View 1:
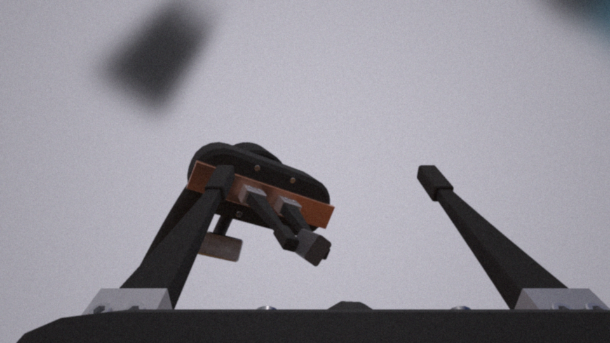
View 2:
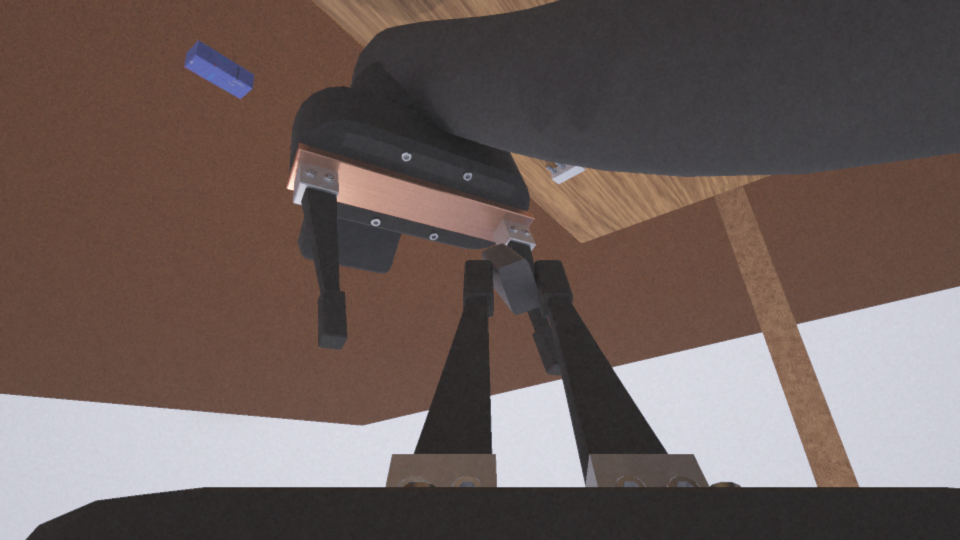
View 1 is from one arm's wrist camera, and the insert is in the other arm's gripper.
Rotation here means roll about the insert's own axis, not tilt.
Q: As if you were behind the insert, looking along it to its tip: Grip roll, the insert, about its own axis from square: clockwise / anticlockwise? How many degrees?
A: anticlockwise, 20.4°

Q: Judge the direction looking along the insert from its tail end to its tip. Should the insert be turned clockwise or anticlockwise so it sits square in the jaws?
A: clockwise

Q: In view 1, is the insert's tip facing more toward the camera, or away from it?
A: toward

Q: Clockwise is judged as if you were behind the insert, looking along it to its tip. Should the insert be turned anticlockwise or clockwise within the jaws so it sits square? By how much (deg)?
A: clockwise, 20.4°

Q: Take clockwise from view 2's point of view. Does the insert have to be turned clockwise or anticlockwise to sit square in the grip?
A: clockwise
